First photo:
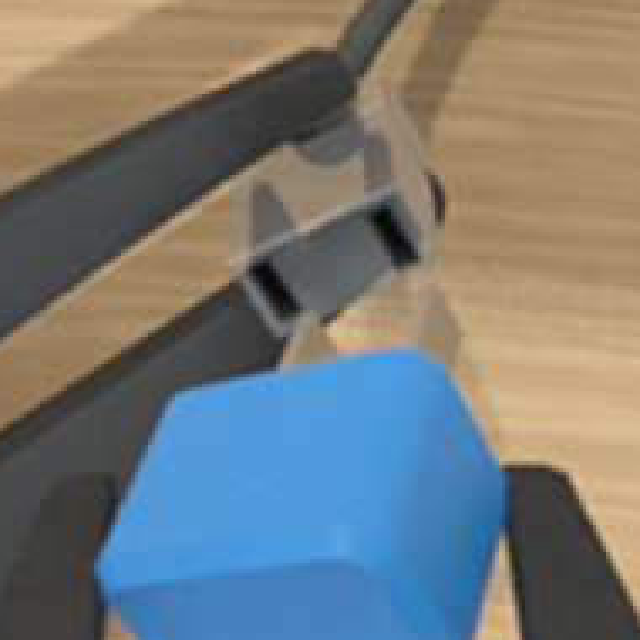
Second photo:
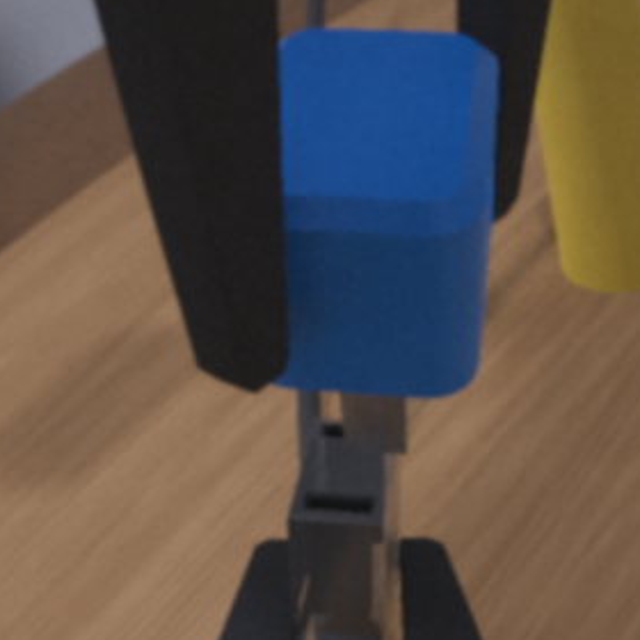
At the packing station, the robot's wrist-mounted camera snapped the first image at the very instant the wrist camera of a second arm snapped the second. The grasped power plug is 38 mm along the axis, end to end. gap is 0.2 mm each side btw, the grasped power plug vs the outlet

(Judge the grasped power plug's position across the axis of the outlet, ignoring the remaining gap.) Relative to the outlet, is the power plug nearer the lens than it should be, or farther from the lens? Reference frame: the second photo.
Farther

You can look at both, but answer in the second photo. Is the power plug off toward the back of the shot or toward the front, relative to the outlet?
Toward the back

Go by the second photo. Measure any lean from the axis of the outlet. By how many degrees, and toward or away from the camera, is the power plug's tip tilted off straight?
17 degrees, away from the camera.

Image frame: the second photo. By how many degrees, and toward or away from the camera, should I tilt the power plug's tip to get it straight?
17 degrees, toward the camera.

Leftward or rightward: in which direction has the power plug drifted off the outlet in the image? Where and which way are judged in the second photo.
Rightward

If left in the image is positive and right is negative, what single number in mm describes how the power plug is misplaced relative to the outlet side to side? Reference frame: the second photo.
-4 mm

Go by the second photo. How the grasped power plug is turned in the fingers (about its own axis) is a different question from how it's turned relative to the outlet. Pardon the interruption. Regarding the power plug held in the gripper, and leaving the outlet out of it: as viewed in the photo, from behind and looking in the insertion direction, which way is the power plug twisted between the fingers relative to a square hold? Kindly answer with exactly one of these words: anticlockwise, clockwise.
anticlockwise

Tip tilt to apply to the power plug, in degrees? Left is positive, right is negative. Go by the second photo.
+3°
